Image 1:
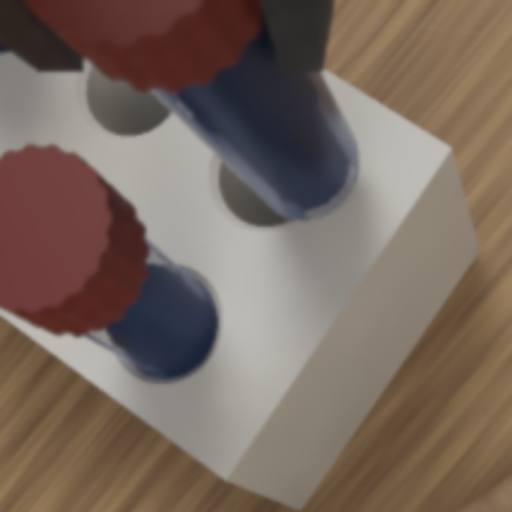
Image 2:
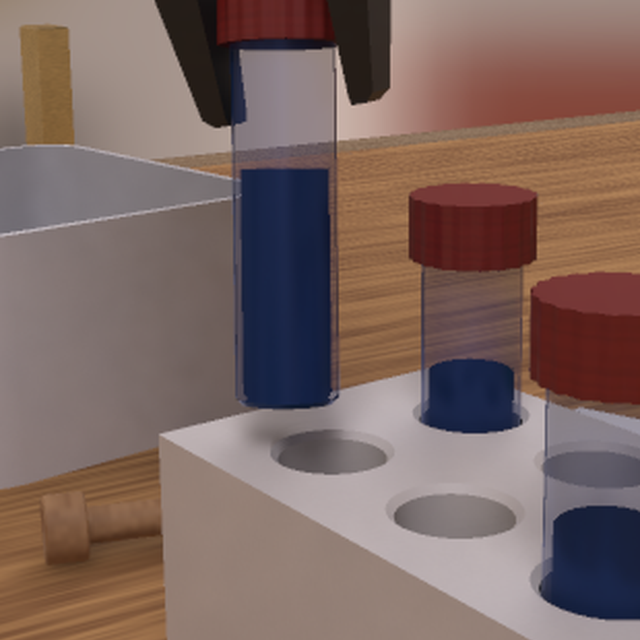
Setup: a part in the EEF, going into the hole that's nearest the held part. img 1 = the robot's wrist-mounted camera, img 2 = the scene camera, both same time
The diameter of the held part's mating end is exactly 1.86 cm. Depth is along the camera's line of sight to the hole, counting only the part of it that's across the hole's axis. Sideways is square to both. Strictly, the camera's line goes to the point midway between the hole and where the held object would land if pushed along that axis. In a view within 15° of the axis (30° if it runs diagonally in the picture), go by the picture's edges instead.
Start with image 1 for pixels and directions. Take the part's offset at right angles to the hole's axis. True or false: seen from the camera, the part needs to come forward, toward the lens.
False

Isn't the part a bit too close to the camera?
Yes

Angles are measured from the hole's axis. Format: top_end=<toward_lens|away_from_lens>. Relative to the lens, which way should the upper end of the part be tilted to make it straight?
top_end=away_from_lens

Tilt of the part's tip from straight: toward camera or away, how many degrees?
Away, 10°

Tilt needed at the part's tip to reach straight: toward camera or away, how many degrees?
Toward, 10°

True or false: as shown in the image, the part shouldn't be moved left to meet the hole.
False

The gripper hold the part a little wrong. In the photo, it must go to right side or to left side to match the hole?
Left side
